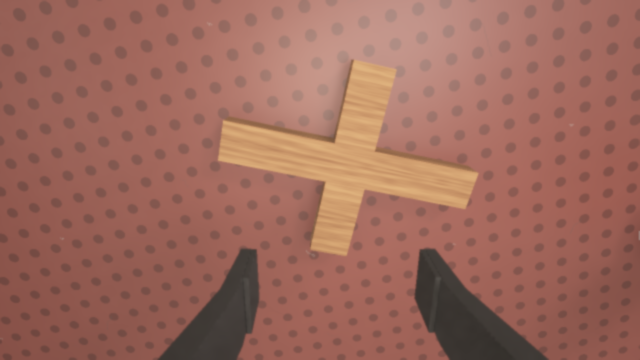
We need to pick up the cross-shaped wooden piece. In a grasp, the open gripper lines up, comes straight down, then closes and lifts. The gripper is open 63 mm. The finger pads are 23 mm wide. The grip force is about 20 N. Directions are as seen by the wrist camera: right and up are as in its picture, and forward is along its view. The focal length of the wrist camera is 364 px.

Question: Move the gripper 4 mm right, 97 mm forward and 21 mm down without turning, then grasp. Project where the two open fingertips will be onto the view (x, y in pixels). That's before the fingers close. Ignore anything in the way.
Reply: (289, 268) and (384, 268)

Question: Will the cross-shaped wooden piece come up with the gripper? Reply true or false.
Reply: false

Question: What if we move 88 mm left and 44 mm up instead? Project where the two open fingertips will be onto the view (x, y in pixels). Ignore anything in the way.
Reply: (35, 163) and (195, 164)

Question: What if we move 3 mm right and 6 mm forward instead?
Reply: (267, 270) and (419, 270)

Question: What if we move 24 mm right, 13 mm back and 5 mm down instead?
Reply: (317, 298) and (491, 297)

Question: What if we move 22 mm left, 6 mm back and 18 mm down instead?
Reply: (198, 325) and (364, 324)
